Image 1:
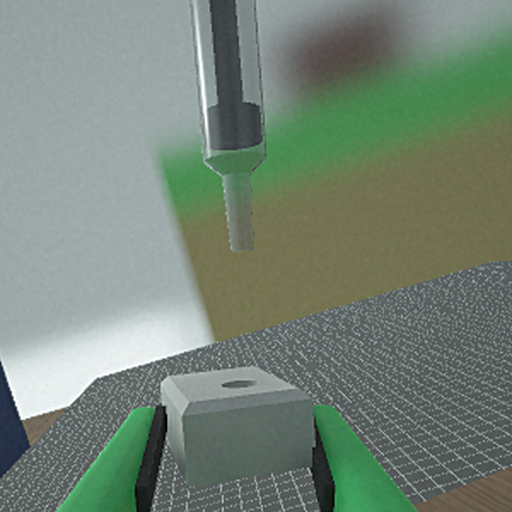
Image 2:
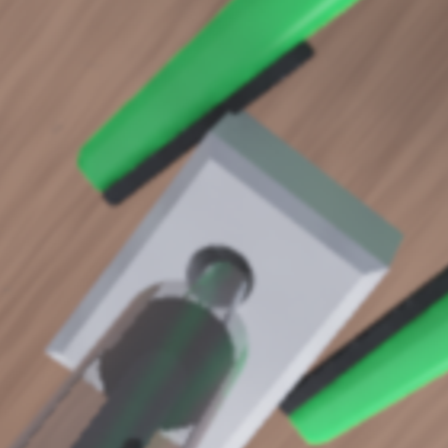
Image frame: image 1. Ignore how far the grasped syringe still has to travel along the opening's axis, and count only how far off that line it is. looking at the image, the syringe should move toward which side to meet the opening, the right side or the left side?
the left side

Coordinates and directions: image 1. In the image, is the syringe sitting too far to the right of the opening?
Yes

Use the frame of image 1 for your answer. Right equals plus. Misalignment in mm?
3 mm

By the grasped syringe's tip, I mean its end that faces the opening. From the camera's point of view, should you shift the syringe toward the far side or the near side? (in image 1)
The far side

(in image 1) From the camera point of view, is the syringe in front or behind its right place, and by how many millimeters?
In front, 12 mm

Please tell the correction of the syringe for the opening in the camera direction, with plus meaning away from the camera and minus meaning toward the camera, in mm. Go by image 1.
+12 mm
